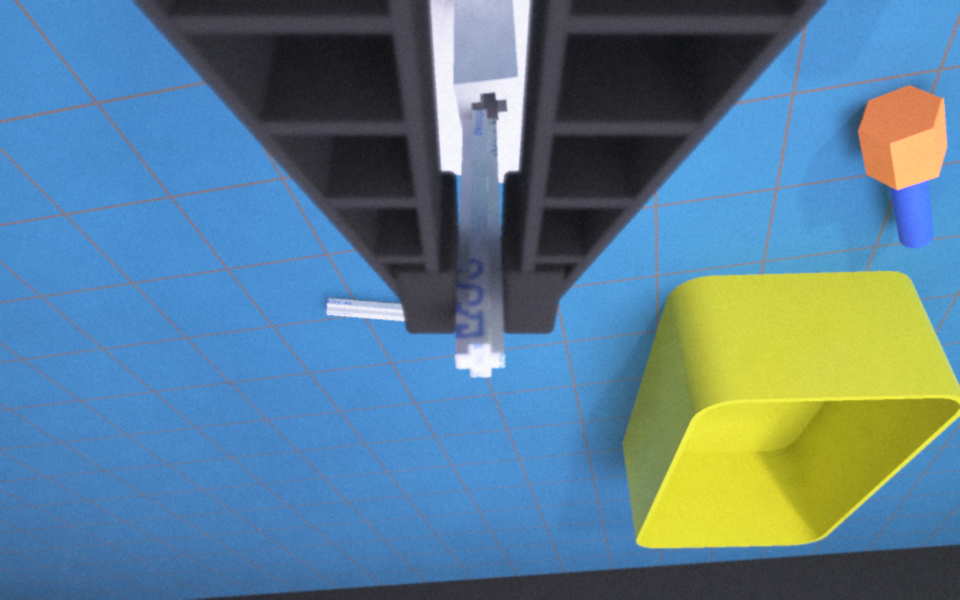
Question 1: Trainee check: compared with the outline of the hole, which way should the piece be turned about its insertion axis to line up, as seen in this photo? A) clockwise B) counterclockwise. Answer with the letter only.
B
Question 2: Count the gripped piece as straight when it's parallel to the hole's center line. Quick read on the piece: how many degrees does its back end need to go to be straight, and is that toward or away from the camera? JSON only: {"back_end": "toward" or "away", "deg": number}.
{"back_end": "away", "deg": 10}
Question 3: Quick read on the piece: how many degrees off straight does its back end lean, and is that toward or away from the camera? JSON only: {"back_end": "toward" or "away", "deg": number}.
{"back_end": "toward", "deg": 10}
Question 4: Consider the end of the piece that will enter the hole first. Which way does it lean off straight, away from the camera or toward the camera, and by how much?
Away from the camera, 10°
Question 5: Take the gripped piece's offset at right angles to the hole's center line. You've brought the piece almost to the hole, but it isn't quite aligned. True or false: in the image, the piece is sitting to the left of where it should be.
True
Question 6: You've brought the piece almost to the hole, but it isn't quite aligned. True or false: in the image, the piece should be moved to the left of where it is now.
False
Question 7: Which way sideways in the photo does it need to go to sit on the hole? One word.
right
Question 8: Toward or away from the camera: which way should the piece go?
Toward the camera
